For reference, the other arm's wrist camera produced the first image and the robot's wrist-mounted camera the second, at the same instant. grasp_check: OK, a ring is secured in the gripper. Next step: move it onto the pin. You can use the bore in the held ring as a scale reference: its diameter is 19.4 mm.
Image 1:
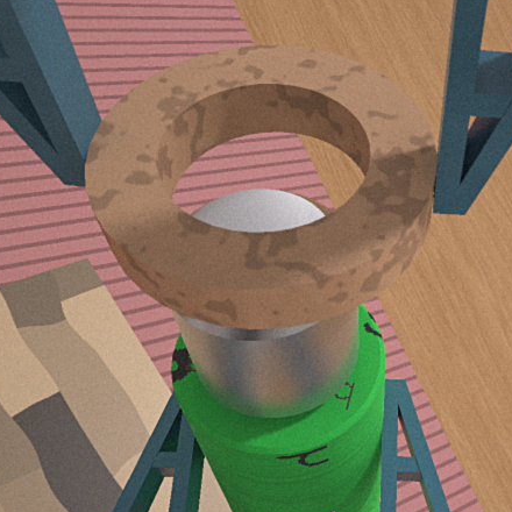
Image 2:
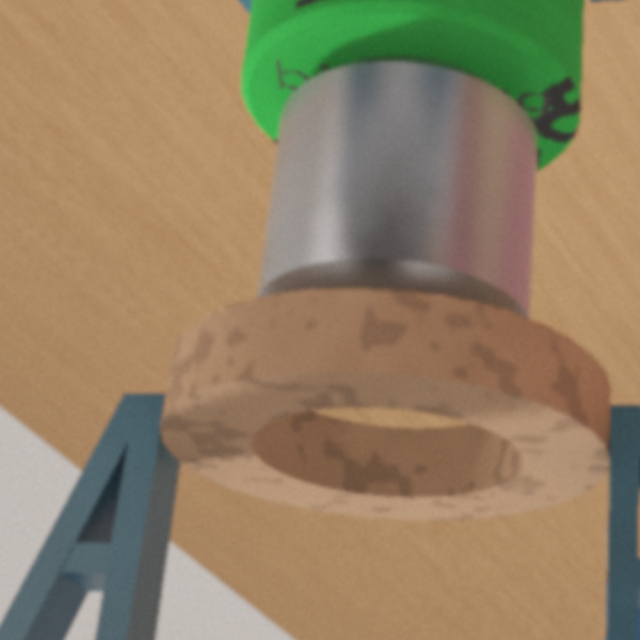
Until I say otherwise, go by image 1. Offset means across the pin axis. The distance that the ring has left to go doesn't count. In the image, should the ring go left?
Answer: Yes
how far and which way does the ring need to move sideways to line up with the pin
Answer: 2 mm left
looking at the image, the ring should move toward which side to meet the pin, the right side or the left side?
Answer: the left side
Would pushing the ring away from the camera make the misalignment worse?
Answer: Yes
